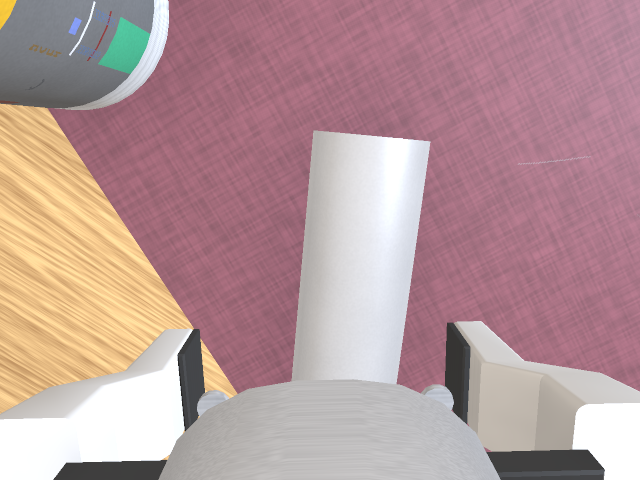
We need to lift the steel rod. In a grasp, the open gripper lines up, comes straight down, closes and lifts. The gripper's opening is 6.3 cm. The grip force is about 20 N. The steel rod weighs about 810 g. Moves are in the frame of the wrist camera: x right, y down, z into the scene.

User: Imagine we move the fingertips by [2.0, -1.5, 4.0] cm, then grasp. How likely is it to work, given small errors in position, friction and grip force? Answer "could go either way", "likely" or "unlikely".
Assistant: likely
